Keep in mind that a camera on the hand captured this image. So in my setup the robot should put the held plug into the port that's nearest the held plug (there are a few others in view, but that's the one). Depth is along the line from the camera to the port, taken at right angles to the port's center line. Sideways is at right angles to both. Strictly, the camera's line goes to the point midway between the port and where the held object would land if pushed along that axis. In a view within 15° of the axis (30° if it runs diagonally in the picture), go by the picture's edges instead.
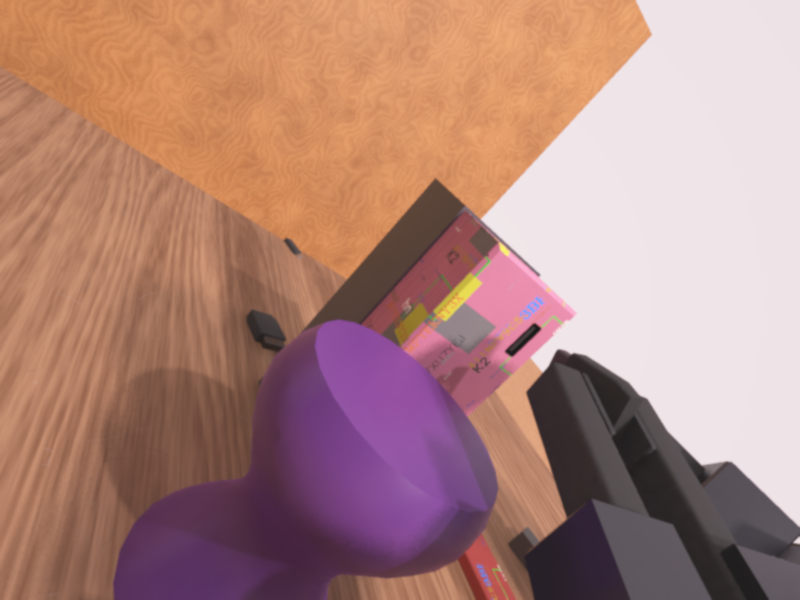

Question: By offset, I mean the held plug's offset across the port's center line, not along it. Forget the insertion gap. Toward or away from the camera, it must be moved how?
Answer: Away from the camera

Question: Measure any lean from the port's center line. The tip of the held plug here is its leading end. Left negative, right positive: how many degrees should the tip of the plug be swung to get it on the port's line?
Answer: 12.7°

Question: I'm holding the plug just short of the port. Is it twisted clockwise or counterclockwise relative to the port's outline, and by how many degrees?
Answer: Counterclockwise, 17.3 degrees.
